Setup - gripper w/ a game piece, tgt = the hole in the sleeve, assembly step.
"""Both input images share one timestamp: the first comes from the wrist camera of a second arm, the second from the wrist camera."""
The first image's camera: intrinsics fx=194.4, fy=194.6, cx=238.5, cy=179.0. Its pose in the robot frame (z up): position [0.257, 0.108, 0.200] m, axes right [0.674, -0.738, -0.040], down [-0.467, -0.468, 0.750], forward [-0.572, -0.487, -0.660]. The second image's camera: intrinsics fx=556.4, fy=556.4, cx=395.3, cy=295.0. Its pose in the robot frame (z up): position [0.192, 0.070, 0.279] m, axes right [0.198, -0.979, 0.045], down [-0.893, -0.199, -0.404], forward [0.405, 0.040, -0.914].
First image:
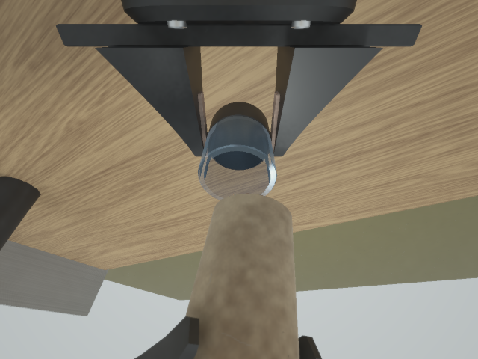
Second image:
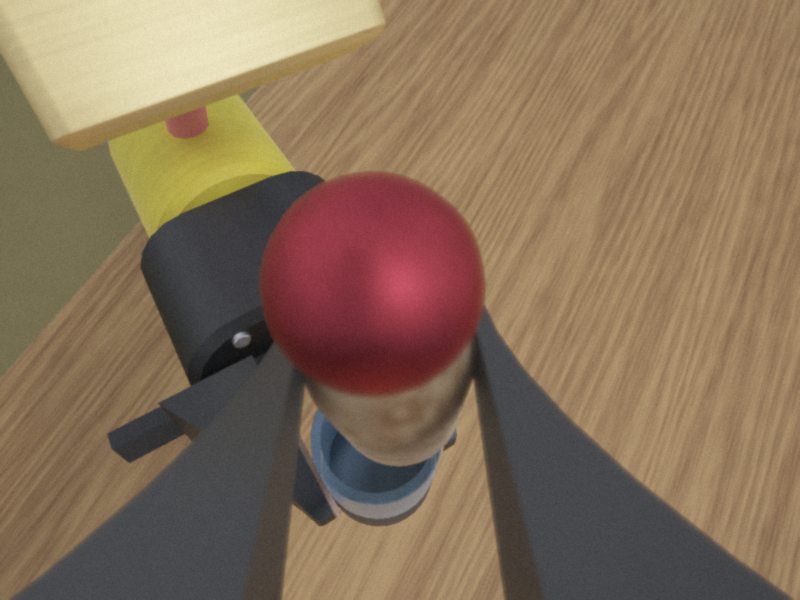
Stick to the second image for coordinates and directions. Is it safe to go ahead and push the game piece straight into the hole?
No. Tilt the game piece's tail end 3° to the right and 7° further from the camera, pivoting on its leading end. Move the game piece 5.0 mm to the left and 1.8 mm nearer to the camera. Then push it straight in.
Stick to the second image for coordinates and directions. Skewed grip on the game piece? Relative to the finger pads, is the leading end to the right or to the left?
Right
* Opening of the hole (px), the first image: (237,178)
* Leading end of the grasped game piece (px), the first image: (252,216)
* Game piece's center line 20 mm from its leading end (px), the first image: (244,285)
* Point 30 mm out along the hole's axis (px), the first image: (233,255)
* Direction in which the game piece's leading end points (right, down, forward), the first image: [0.14, -0.73, 0.67]
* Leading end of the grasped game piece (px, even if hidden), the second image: (398,402)
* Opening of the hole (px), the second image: (376,434)
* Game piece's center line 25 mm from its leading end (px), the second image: (392,372)
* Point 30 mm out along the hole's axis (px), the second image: (371,389)
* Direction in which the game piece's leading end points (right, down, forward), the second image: [0.05, 0.37, 0.93]
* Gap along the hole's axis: 16.7 mm
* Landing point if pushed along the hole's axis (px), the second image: (398,426)
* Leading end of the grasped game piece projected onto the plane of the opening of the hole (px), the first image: (250,180)
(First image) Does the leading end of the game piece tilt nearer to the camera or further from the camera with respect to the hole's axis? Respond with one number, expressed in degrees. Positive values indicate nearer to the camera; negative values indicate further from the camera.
5
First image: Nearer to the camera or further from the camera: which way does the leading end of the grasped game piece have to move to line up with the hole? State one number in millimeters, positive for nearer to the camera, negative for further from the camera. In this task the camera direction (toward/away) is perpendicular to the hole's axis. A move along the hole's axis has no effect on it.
0.9
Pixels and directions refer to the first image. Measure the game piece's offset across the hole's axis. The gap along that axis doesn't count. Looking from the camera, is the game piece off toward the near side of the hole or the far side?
Far side
